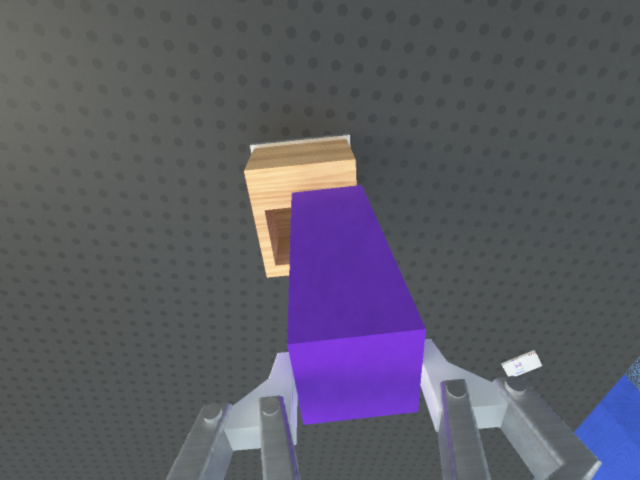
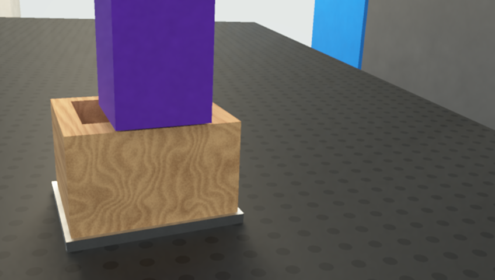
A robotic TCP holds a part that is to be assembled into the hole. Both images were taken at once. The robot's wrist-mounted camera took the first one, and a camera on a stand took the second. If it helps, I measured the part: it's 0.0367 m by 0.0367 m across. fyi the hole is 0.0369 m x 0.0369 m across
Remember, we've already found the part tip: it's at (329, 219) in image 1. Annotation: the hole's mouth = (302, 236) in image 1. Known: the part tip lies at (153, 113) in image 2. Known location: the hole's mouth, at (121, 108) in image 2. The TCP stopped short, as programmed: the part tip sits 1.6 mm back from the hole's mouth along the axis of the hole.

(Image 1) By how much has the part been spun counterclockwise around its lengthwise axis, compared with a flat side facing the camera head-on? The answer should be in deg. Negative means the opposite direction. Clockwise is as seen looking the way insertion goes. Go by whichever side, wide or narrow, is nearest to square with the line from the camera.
-5

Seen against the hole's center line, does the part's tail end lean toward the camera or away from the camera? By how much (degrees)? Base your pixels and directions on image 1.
0°

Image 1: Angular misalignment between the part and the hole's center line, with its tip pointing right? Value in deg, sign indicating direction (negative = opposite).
-1

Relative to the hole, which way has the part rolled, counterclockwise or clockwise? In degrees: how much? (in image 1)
0°

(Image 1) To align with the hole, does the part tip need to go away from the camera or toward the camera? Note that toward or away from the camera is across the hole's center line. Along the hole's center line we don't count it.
away

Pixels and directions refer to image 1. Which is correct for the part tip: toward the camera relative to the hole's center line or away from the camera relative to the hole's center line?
toward

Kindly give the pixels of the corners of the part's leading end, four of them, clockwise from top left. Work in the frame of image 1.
(291, 192), (361, 184), (363, 244), (300, 251)

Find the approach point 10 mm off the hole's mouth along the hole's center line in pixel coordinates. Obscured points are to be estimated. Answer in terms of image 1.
(302, 245)

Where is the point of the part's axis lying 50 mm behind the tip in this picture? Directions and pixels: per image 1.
(339, 274)

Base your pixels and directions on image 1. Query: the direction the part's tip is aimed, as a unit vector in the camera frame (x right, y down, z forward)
[-0.06, -0.51, 0.86]

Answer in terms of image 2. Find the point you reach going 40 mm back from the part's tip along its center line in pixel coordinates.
(152, 11)

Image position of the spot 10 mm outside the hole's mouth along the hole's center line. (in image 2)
(120, 85)

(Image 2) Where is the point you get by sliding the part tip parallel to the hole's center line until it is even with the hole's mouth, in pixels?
(153, 117)

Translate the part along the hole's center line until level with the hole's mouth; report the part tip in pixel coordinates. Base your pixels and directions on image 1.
(329, 218)
